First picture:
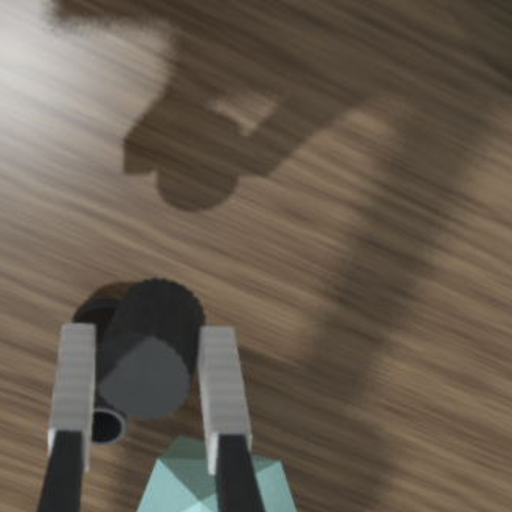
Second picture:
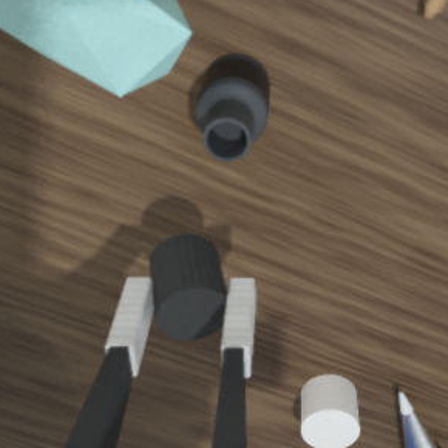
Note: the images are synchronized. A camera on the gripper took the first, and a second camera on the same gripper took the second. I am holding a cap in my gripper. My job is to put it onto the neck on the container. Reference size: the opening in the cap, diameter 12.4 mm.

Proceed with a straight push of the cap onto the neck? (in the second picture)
Not yet. Tilt the cap's tail end 14 deg left and 4 deg to the near side, pivoting on its leading end. Shift the cap 4.6 mm right and 35.7 mm to the near side. Then guide it straight on.
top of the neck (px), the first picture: (100, 427)
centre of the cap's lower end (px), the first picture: (161, 317)
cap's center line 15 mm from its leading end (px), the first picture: (145, 360)
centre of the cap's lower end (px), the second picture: (184, 260)
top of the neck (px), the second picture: (227, 140)
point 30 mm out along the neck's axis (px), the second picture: (215, 205)
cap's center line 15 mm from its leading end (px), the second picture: (191, 300)
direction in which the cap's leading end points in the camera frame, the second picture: [-0.20, -0.63, 0.75]
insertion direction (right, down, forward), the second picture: [0.03, -0.55, 0.84]
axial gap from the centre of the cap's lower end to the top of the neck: 2.5 mm
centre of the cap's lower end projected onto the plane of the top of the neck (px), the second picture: (185, 255)
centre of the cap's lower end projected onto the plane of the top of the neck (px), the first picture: (161, 309)
